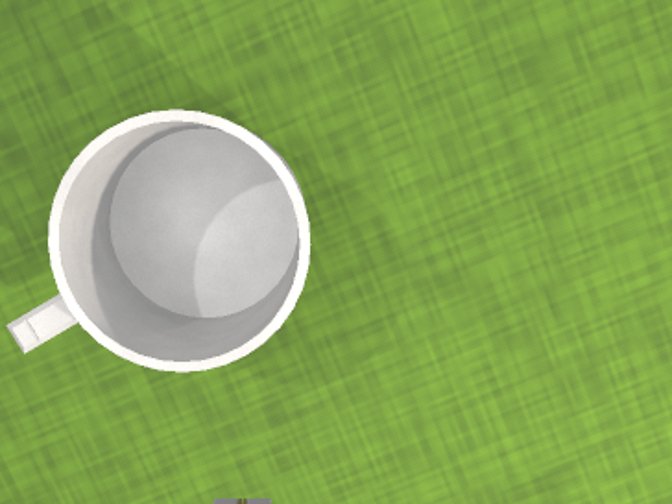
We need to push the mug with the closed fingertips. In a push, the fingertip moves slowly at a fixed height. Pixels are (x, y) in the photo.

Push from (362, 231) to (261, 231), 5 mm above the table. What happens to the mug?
It slides along with almost no turn.

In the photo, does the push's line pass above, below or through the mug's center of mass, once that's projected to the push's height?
Through it

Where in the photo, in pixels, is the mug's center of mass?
(183, 238)

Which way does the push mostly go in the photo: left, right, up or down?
left
